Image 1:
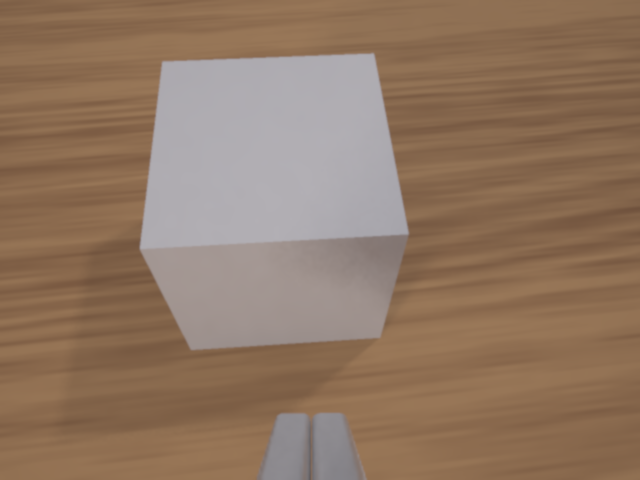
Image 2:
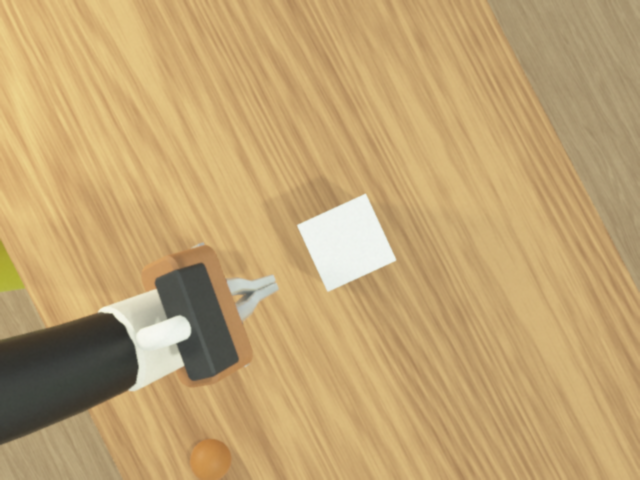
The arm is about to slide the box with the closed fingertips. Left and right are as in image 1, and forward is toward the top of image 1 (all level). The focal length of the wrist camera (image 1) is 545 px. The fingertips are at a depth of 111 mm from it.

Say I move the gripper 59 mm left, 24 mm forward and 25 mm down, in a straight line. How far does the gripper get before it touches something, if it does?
All the way

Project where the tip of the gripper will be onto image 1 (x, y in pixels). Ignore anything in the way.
(90, 375)

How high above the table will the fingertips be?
23 mm

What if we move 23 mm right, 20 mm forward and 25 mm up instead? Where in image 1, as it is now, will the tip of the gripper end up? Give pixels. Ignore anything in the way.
(435, 313)

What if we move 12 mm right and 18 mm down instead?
(360, 470)

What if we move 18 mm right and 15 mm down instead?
(391, 466)

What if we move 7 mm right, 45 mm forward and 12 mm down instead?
(337, 287)
